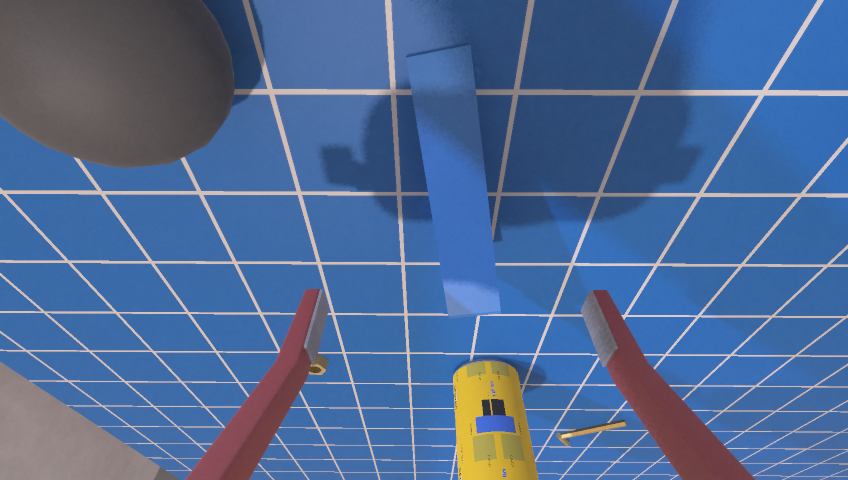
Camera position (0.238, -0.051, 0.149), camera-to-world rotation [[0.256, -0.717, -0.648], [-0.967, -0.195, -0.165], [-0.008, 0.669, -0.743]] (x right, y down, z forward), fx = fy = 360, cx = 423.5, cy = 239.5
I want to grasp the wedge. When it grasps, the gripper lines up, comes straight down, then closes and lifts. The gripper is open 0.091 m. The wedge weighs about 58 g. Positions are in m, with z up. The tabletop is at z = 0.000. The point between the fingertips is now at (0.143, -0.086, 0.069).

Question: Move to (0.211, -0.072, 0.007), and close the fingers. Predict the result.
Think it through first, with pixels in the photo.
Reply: Open fingertips: (337, 37) and (595, 36)
Their height above the table: 0.007 m
Way in: clear.
Between the pads: nothing. They close 0.003 m short of it.
Answer: The fingers miss it, and close on air.

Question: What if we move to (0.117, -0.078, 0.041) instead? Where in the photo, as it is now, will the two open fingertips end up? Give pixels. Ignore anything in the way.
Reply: (317, 283) and (517, 284)

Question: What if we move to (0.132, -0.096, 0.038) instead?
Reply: (362, 263) and (568, 264)

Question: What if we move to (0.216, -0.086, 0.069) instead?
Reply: (352, 101) and (763, 101)

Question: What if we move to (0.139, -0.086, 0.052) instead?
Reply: (334, 272) and (563, 272)
